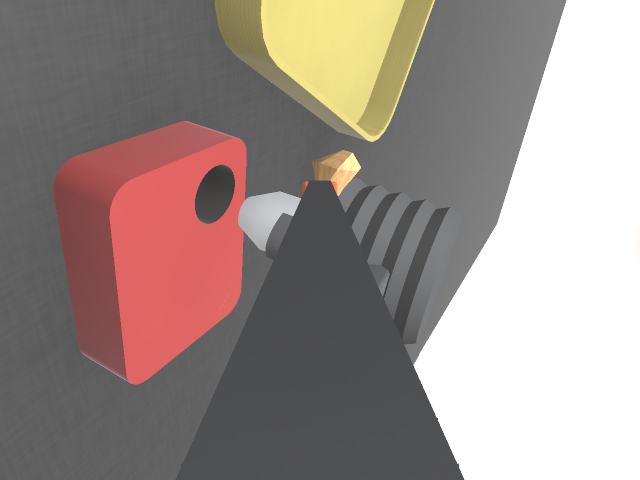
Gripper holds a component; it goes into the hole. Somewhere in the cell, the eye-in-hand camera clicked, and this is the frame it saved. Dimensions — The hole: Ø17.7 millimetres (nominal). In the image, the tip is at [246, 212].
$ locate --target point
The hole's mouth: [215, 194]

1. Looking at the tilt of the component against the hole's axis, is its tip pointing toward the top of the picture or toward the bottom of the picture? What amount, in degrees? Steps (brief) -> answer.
Tip at [246, 212]
50 mm back along its center line: [421, 273]
If it were straight, that would be at [416, 278]
The difference has a component of 6.4 px toward the top of the picture
At about 4.11 px/mm, that's 6.4 / 4.11 = 1.6 mm
Its back end leans asin(1.6 / 50) = 2° that way, so its tip points toward the bottom of the picture
So: 2 deg down
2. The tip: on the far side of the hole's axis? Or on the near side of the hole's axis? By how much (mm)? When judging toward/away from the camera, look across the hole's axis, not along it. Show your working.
Tip at [246, 212], hole at [215, 194]
Gap along the axis ≈ 12.2 mm
Pushed straight in, it lands at [211, 198]
Its miss has a component of 2.6 px to the near side
Scale that way ≈ 2.04 px/mm
Offset = 2.6 / 2.04 = 1.3 mm
So: 1.3 mm to the near side
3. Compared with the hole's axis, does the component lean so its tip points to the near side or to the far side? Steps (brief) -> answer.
If it were straight, the component would be seen about 59° from end-on
It's seen about 66° from end-on
Its back end leans 66 - 59 = 7° to the far side, so its tip points to the near side
So: Near side
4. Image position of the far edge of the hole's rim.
[231, 200]
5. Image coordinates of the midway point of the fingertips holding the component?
[319, 235]
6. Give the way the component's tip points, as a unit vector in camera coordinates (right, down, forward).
[-0.91, -0.32, 0.28]
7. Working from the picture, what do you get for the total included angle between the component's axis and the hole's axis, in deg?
7
